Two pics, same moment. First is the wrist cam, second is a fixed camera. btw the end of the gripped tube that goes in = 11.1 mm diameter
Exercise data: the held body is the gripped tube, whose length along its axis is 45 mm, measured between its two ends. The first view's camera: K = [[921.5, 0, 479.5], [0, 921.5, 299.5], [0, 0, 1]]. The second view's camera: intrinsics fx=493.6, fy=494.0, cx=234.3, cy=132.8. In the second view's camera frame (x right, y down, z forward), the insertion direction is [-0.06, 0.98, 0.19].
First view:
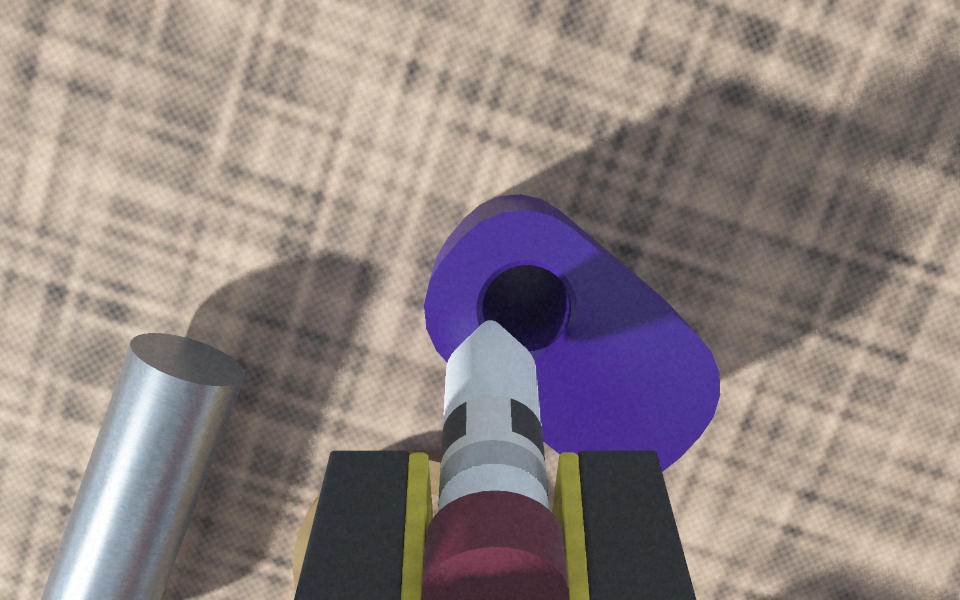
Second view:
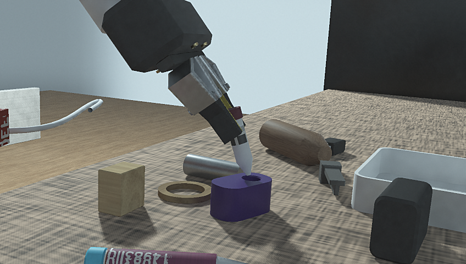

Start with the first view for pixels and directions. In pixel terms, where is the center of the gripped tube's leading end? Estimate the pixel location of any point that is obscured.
[490, 329]

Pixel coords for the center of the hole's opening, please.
[527, 309]

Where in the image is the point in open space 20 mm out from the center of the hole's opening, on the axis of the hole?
[535, 349]

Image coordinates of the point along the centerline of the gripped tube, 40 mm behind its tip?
[494, 555]

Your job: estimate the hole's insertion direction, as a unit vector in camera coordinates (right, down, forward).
[0.00, -0.21, 0.98]

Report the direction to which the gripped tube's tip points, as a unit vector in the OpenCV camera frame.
[0.00, -0.51, 0.86]

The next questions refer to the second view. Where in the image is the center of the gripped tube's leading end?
[248, 174]

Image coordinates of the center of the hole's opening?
[251, 178]

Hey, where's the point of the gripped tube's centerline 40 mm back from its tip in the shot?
[232, 117]

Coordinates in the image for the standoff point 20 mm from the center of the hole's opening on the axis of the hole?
[253, 148]

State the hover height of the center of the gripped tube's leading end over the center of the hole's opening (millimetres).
1 mm

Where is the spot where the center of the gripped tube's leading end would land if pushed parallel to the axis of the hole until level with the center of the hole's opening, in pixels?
[248, 175]

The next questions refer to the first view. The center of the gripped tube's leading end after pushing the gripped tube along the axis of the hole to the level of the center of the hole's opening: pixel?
[490, 328]

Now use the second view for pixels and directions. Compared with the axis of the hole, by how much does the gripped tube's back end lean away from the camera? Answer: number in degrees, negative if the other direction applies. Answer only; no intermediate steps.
1

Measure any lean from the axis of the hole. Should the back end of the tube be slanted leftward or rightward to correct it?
It should be slanted rightward.

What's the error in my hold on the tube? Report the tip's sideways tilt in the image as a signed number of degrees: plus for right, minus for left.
19°

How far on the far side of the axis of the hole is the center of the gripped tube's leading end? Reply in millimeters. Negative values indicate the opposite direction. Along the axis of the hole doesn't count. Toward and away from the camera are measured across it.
5

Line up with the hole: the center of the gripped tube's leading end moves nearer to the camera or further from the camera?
nearer

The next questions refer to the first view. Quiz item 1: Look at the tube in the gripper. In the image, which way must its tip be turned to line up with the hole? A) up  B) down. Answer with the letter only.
B

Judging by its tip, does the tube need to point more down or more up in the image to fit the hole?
down
